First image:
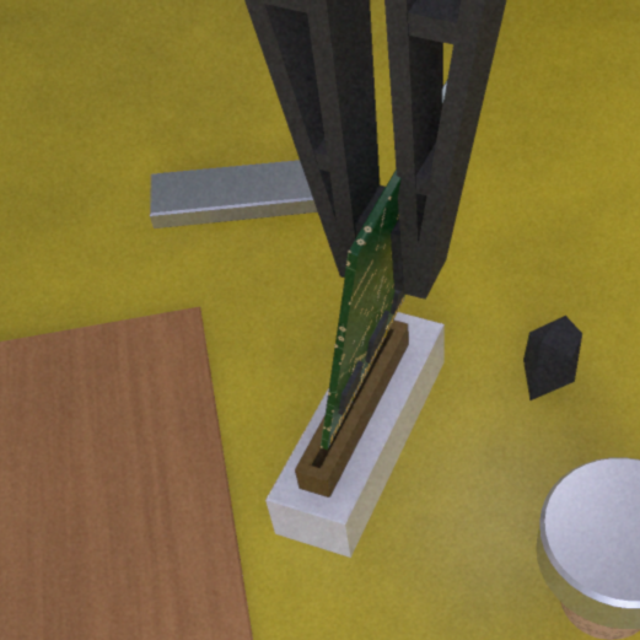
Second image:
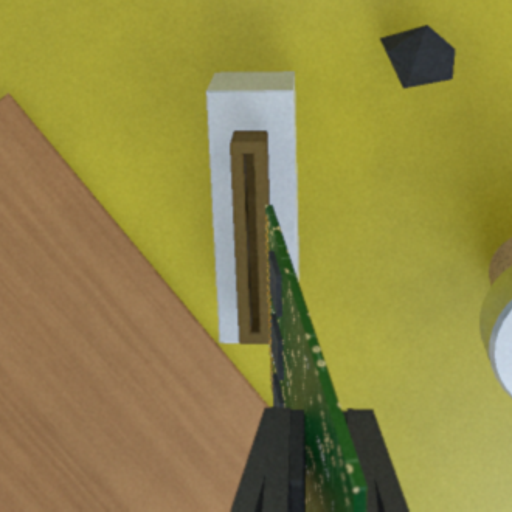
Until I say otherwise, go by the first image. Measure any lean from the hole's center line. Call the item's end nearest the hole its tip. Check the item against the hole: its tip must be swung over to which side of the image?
Right
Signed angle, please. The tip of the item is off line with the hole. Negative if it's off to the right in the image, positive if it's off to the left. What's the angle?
9°
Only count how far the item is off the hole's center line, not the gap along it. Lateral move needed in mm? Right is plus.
-2.8 mm
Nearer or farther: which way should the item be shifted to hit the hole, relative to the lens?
Farther
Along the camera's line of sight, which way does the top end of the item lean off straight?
Toward the camera
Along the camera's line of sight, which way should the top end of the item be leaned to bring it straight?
Away from the camera
